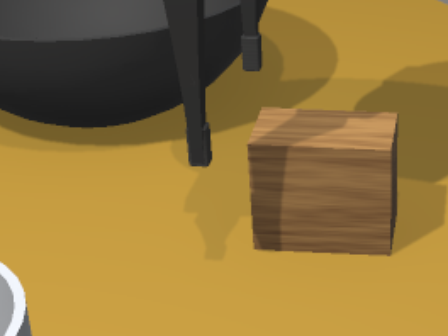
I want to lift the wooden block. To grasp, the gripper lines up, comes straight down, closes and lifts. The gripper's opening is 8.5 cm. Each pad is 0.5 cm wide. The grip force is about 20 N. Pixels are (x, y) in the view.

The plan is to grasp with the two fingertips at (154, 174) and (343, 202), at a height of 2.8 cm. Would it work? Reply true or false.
false
